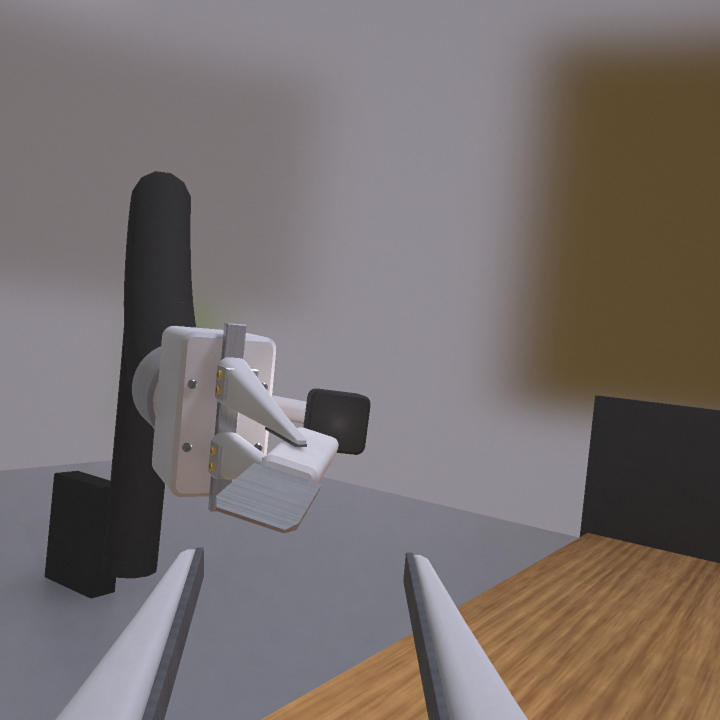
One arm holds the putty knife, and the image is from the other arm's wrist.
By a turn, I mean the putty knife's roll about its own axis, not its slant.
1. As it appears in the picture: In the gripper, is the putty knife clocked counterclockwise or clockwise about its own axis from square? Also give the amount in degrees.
12° clockwise
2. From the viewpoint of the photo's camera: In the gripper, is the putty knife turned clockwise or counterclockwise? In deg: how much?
12° clockwise
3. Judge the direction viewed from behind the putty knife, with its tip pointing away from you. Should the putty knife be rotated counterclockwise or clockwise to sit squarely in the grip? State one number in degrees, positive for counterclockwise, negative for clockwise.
-12
